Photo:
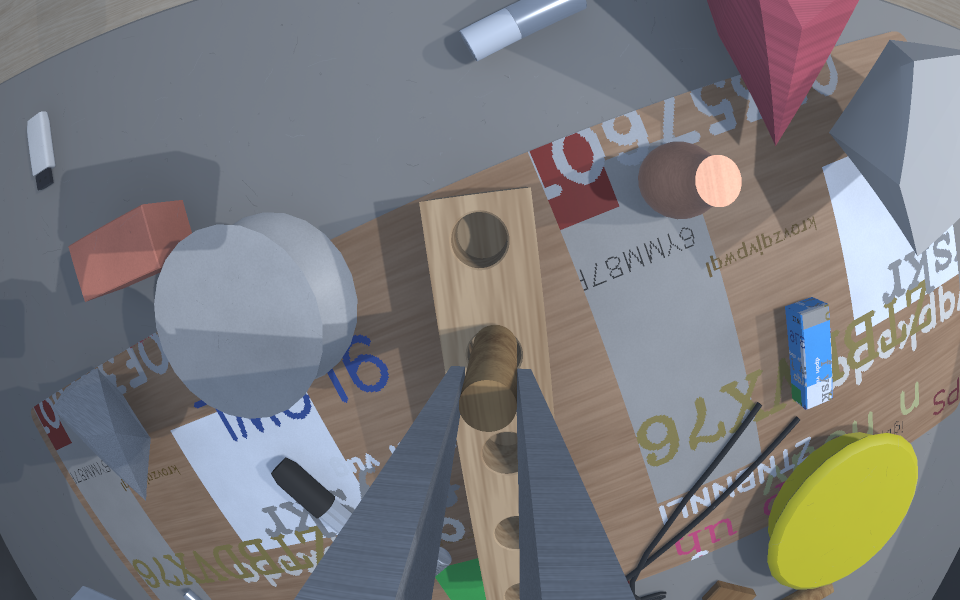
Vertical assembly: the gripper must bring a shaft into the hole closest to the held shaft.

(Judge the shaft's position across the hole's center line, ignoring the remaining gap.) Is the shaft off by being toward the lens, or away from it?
Toward the lens, 5 mm.

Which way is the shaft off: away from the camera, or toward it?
toward

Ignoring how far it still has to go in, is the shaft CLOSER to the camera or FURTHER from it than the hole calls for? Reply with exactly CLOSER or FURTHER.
CLOSER
